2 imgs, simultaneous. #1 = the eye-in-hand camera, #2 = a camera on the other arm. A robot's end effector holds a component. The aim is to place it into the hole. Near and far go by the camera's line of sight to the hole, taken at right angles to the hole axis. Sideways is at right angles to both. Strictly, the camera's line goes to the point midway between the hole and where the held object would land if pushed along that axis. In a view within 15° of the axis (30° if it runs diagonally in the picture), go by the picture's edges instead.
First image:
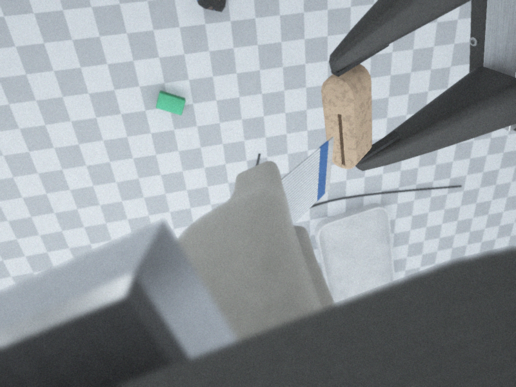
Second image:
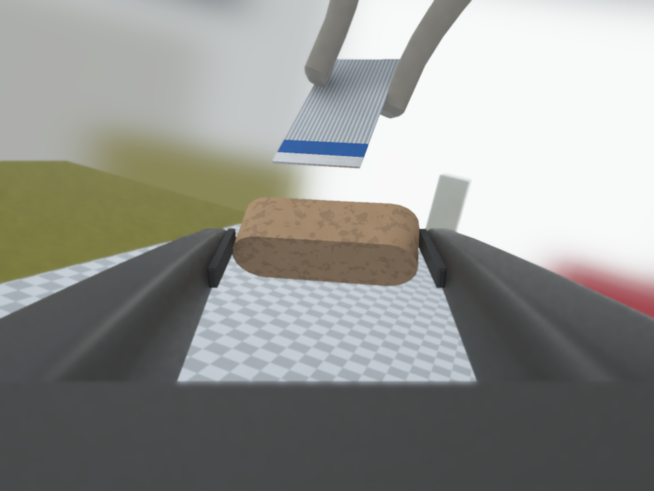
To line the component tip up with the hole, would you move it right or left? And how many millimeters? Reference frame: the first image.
3.7 mm left

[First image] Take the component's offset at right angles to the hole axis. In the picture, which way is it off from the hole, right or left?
right

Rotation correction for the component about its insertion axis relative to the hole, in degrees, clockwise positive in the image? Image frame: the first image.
-5

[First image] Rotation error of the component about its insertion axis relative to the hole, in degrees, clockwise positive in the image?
+5

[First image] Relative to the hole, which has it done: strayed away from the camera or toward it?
toward

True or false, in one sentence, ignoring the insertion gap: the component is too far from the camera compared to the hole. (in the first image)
False, it is not too far from the camera.

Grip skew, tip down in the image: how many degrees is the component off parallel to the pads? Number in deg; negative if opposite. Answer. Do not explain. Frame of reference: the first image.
1

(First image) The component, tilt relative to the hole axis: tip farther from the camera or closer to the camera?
Farther

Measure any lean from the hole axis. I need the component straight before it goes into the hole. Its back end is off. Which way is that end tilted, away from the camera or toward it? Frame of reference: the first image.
Toward the camera.

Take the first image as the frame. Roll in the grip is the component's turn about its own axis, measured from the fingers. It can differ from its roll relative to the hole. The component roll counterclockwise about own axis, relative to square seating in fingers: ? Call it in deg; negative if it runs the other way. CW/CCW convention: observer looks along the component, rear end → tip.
-28
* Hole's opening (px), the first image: x=341, y=141
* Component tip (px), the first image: x=330, y=164
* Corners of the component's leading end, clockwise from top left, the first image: x=332, y=137, x=333, y=137, x=329, y=188, x=328, y=188
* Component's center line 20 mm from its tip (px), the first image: x=304, y=188
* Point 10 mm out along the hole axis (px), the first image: x=328, y=153
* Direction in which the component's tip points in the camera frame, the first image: [0.63, -0.51, 0.59]
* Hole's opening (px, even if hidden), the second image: x=310, y=211
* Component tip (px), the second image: x=315, y=164
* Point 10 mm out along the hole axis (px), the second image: x=316, y=187
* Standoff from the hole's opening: 14.8 mm
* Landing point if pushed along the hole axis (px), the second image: x=305, y=200
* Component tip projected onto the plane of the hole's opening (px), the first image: x=349, y=144
